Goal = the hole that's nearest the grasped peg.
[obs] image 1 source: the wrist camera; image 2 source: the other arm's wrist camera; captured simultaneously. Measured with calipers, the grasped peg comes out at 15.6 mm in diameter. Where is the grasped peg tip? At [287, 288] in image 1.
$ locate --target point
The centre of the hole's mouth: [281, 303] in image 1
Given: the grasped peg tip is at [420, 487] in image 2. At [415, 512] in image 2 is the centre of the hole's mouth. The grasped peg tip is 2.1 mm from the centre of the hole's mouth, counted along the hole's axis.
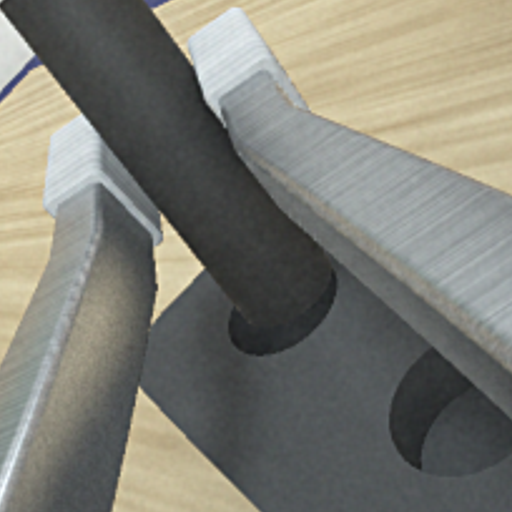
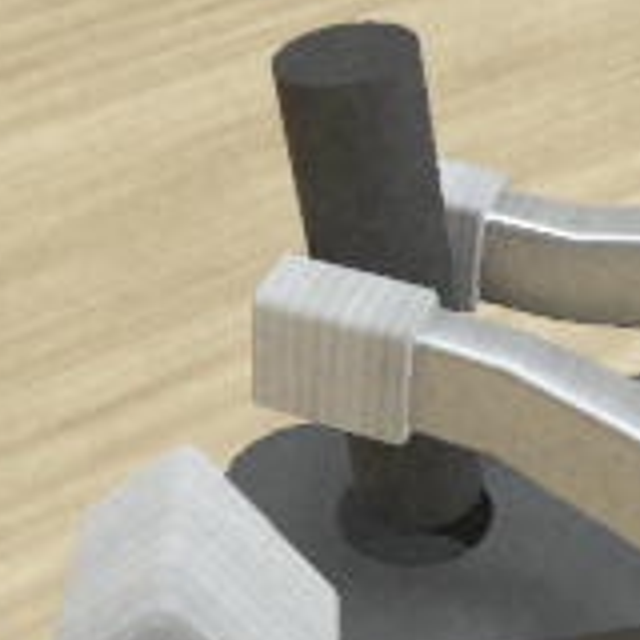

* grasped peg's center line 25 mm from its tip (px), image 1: [195, 165]
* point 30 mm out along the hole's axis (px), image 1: [170, 167]
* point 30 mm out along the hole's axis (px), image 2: [406, 311]
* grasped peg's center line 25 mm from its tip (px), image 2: [391, 318]
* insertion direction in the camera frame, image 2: [0.07, 0.80, 0.60]
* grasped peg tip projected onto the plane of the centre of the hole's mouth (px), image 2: [420, 500]
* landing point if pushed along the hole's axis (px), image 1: [293, 296]
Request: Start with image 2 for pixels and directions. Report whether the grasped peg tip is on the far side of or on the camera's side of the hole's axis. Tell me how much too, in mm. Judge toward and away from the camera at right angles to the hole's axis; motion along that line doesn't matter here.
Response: far side, 2 mm
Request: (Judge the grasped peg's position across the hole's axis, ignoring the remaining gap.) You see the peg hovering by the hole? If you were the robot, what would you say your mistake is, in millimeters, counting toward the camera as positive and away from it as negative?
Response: -2 mm
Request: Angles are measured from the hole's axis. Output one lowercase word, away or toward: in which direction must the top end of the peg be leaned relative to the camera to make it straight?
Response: toward
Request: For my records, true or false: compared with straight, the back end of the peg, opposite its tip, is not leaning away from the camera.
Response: False
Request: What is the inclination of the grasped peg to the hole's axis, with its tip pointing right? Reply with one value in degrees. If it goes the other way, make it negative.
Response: 6
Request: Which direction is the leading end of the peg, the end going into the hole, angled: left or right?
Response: right
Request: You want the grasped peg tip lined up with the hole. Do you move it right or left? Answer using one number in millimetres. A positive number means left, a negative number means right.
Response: 1
